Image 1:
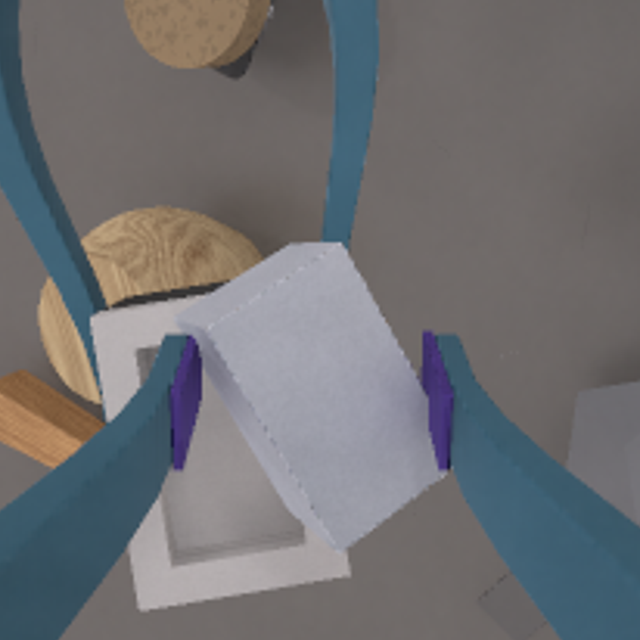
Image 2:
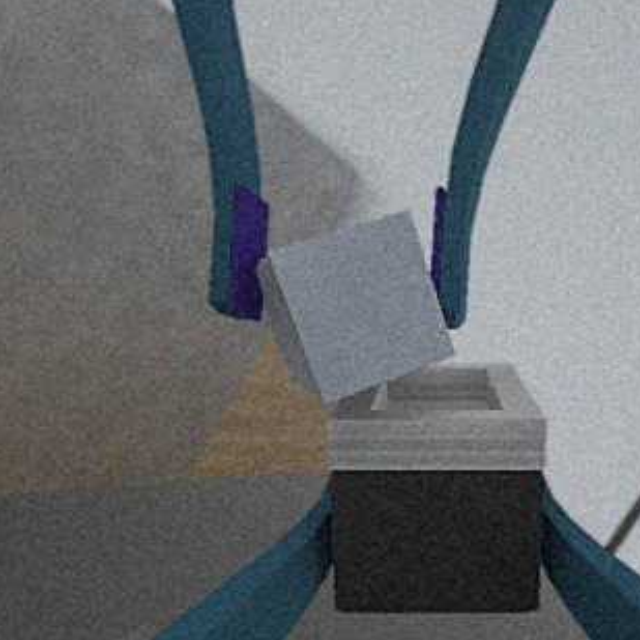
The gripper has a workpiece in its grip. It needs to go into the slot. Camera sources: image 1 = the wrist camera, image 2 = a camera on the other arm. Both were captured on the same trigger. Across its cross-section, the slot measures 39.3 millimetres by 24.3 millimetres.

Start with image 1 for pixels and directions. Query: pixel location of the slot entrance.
(221,447)
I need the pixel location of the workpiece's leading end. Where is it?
(289,376)
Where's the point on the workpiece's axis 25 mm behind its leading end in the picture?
(340,397)
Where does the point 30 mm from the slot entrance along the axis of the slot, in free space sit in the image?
(206,501)
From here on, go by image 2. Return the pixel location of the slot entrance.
(437,386)
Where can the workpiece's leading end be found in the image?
(364,371)
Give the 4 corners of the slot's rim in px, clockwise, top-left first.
(387,368), (486,368), (503,409), (370,409)
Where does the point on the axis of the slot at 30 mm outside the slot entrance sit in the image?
(437,241)
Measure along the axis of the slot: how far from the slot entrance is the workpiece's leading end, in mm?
5.5 mm
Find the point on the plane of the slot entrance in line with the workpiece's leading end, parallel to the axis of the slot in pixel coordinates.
(365,399)
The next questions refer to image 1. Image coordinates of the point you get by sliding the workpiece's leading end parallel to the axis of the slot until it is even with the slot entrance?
(289,370)
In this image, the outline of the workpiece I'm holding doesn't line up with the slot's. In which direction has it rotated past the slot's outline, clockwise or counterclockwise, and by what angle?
Counterclockwise, 21°.
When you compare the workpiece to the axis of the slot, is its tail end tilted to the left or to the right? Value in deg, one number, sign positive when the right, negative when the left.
17
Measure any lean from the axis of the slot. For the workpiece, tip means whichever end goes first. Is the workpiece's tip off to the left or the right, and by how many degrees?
The left, 17°
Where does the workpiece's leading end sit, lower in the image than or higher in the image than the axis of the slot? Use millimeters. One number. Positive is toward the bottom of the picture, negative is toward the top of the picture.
-13.6
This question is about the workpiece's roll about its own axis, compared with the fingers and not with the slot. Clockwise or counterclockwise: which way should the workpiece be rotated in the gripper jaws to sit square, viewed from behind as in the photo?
Clockwise
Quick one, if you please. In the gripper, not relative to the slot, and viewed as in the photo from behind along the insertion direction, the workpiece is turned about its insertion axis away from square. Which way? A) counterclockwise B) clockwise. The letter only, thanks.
A
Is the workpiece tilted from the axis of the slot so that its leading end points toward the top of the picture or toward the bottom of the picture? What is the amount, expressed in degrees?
down, 3°
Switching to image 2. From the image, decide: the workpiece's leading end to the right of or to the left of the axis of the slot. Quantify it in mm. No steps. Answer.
left, 14.6 mm
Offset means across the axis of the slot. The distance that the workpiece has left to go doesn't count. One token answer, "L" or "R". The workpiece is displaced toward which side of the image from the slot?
L
